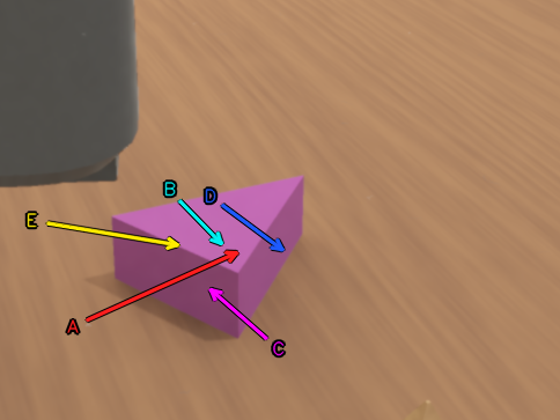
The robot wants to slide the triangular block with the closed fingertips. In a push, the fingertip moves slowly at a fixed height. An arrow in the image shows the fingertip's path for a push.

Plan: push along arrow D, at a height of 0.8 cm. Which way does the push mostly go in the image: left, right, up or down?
right

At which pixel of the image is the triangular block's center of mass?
[219, 250]

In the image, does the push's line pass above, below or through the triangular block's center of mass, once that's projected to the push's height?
Above it

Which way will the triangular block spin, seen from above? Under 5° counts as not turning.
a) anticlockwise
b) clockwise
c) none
b
